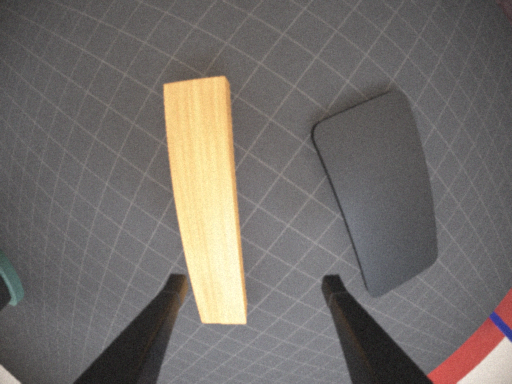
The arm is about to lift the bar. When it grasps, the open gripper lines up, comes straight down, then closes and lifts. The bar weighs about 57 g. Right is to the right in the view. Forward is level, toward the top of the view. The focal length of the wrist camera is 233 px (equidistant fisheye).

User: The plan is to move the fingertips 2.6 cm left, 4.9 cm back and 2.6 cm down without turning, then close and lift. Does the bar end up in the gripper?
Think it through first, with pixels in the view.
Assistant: Open fingertips: [172, 309] and [266, 314]
Their height above the table: 1.4 cm
Way in: clear.
The fingers overlap it by 0.6 cm from their tips.
Width at the pads: 3.0 cm
Once gripped, the pads press on it head-on.
Weight: about 57 g
Center of mass: [210, 219], 7.3 cm horizontally from the middle of where it's gripped
The pads can hold that.
Answer: Yes.
